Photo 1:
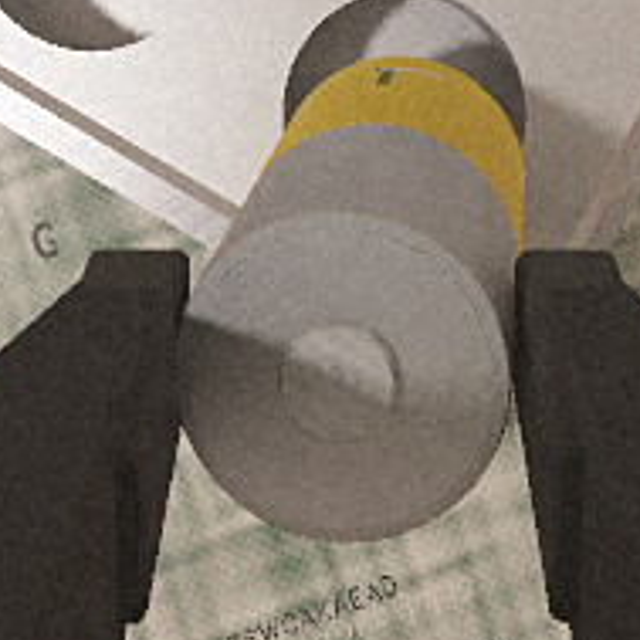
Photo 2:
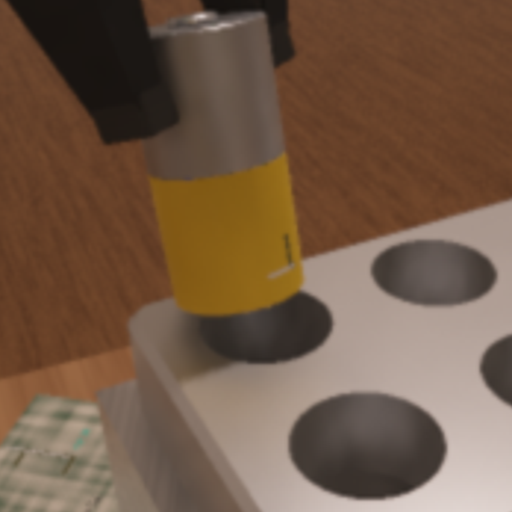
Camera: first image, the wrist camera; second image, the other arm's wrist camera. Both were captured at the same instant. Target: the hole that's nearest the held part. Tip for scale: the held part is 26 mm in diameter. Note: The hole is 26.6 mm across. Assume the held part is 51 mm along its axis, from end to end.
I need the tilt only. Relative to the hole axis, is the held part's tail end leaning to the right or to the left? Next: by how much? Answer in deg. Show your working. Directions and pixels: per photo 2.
Tip at (239, 290)
50 mm back along its center line: (192, 23)
If it were straight, that would be at (221, 34)
The difference has a component of 30.4 px to the left
At about 5.89 px/mm, that's 30.4 / 5.89 = 5.2 mm
Its tail end leans asin(5.2 / 50) = 6° that way, so its tip points to the right
Answer: left, 6°

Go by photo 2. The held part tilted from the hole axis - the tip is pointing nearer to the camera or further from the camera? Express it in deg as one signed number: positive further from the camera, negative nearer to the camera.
-13

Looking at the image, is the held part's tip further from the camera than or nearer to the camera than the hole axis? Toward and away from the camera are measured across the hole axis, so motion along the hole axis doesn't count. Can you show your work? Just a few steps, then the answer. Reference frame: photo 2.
Tip at (239, 290), hole at (266, 322)
Gap along the axis ≈ 5.1 mm
Pushed straight in, it lands at (241, 312)
Its miss has a component of 12.4 px further from the camera
Scale that way ≈ 2.87 px/mm
Offset = 12.4 / 2.87 = 4.3 mm
Answer: further
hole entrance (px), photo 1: (404, 111)
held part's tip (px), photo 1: (401, 176)
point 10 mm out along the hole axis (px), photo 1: (407, 116)
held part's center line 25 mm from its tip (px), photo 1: (375, 261)
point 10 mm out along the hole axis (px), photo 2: (264, 280)
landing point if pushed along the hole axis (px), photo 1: (399, 172)
